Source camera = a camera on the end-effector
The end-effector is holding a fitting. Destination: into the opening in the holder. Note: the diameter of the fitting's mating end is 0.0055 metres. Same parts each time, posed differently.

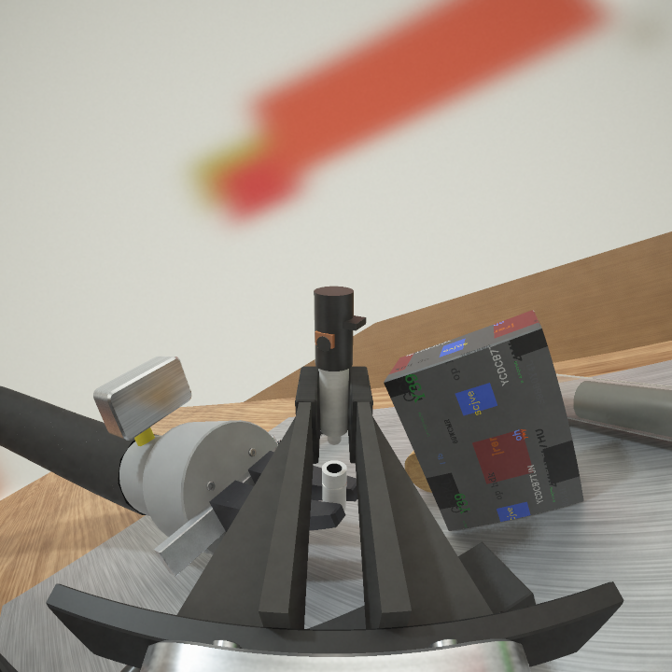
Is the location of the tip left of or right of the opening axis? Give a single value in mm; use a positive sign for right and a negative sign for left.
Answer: 0
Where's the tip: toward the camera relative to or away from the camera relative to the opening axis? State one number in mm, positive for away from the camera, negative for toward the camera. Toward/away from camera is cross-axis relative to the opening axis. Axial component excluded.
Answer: 0
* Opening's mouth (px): [334, 468]
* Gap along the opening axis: 14 mm

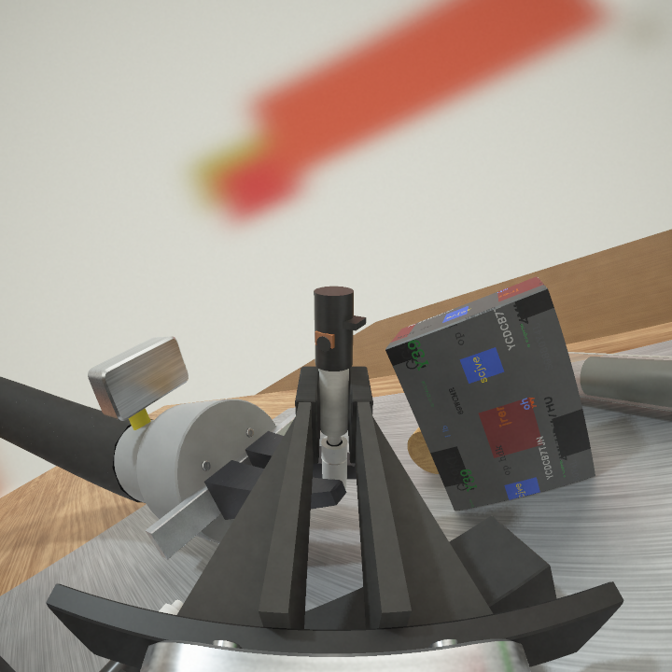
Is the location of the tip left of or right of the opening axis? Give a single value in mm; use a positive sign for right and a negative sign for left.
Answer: 0
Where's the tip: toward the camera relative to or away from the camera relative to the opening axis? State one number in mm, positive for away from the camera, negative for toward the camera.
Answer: 0
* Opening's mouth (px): [334, 441]
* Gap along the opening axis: 0 mm

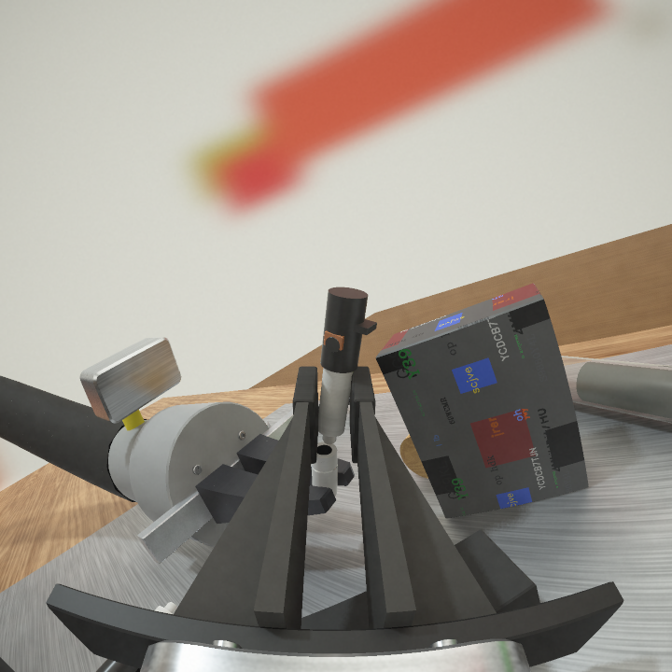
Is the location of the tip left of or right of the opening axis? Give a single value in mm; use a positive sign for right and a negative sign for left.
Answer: 2
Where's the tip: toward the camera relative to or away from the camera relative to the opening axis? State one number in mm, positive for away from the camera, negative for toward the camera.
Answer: 3
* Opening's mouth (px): [323, 449]
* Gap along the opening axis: 2 mm

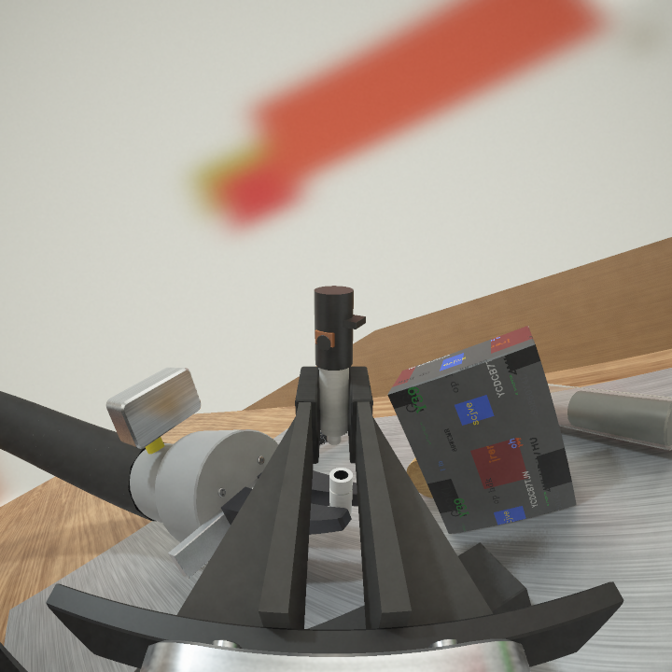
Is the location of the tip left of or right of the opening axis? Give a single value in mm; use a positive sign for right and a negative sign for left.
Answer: -3
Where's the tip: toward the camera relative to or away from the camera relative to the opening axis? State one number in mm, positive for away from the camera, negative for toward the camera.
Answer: -7
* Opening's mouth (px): [341, 474]
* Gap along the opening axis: 23 mm
